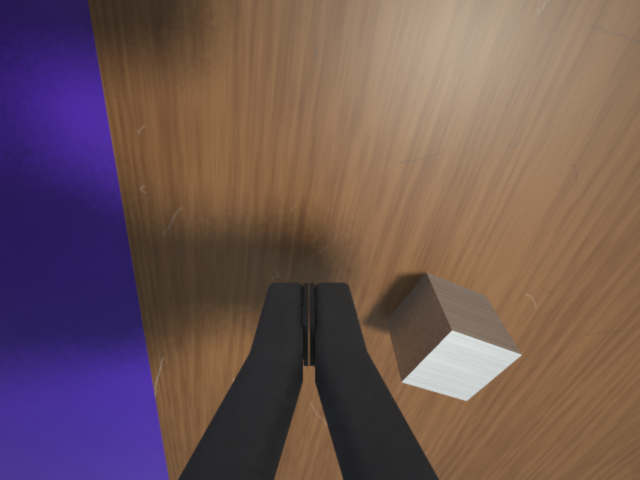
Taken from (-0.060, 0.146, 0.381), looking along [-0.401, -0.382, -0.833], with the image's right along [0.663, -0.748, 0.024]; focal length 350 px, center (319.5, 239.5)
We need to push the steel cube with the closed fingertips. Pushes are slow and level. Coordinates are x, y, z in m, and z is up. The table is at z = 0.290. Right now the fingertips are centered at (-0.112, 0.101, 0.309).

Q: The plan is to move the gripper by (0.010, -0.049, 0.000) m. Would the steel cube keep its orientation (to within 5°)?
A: No

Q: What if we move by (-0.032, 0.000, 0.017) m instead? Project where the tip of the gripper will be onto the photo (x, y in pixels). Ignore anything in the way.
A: (232, 411)
